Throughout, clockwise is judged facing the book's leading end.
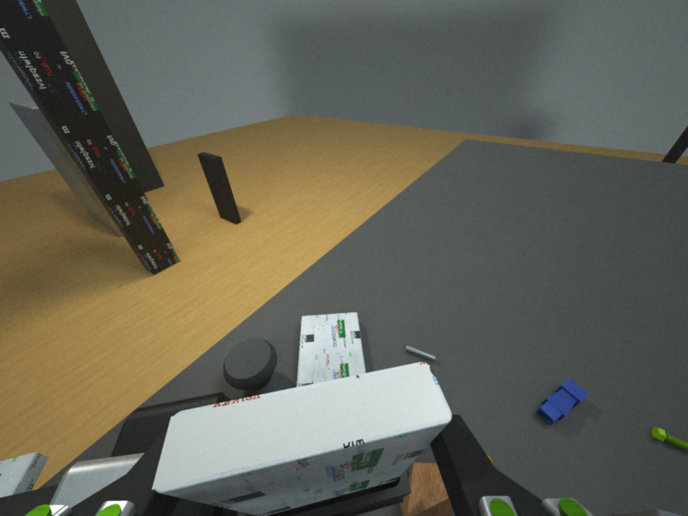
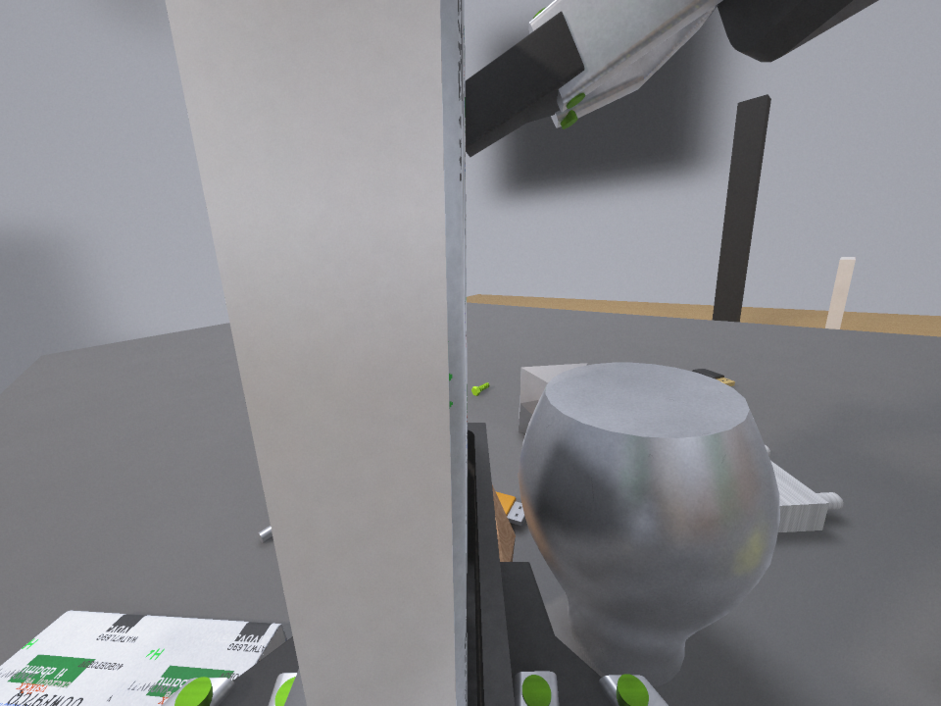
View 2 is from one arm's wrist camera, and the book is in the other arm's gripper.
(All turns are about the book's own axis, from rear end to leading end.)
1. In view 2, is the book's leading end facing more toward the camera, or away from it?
Away
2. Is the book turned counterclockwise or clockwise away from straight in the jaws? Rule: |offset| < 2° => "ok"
Clockwise
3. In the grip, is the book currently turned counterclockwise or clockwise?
Clockwise
